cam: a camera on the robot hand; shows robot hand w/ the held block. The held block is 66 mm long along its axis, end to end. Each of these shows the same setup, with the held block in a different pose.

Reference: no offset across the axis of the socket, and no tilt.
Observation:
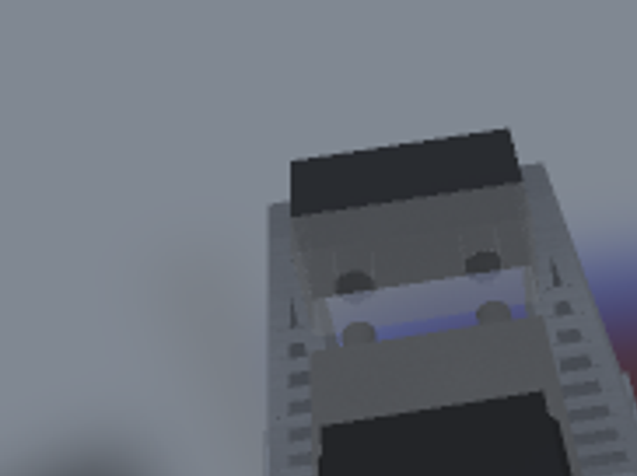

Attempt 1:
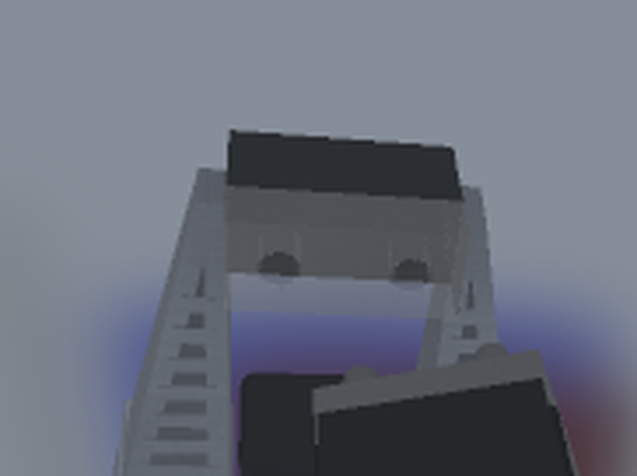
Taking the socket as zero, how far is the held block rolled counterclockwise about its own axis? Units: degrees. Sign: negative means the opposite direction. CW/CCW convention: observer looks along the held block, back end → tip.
14
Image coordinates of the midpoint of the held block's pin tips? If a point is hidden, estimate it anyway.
[426, 365]
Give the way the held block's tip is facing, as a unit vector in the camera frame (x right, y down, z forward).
[-0.15, -0.59, 0.79]
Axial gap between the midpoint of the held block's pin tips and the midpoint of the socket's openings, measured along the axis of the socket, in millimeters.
11 mm

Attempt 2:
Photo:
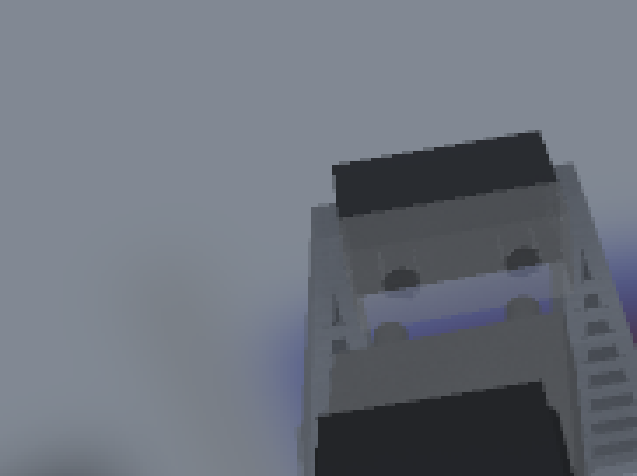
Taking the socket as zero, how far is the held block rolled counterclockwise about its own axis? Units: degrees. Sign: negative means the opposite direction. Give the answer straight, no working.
8
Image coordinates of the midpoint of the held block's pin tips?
[456, 319]
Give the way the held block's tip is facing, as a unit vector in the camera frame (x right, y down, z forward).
[-0.02, -0.72, 0.69]
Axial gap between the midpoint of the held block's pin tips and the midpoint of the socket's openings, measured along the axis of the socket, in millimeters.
17 mm

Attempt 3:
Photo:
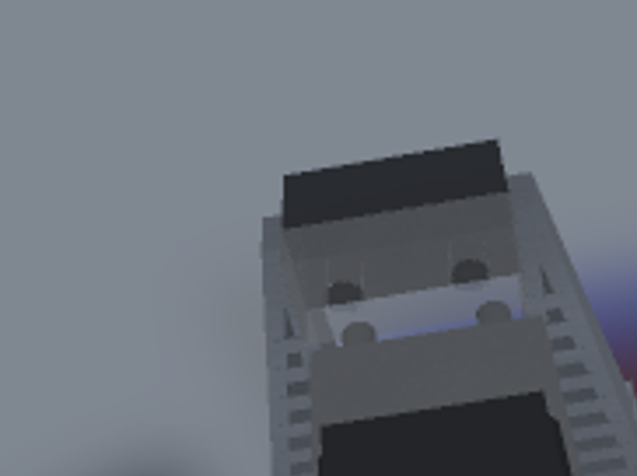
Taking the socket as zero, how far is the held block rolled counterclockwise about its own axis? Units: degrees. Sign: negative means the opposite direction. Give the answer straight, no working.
-2
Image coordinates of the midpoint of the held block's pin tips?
[426, 321]
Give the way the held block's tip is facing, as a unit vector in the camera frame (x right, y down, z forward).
[-0.14, -0.71, 0.69]
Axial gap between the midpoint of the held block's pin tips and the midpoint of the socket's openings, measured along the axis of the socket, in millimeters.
11 mm
